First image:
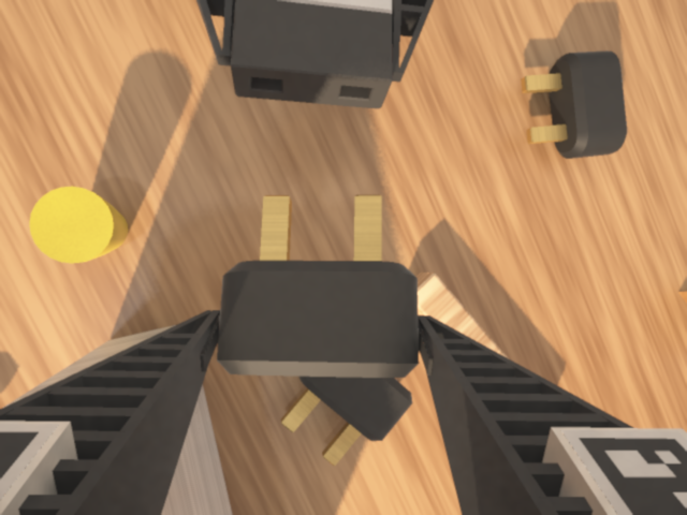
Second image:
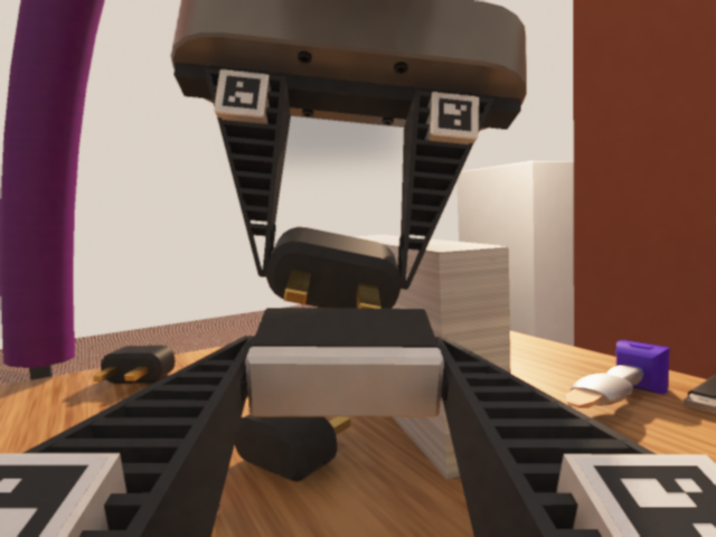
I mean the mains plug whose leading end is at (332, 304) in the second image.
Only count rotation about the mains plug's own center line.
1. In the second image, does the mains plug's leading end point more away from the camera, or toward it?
Toward

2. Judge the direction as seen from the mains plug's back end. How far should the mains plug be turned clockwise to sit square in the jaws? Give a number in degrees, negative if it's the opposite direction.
+7

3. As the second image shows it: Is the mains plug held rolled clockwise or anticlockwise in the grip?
Clockwise

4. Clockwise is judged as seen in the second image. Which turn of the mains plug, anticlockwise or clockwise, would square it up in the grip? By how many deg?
Anticlockwise, 7°
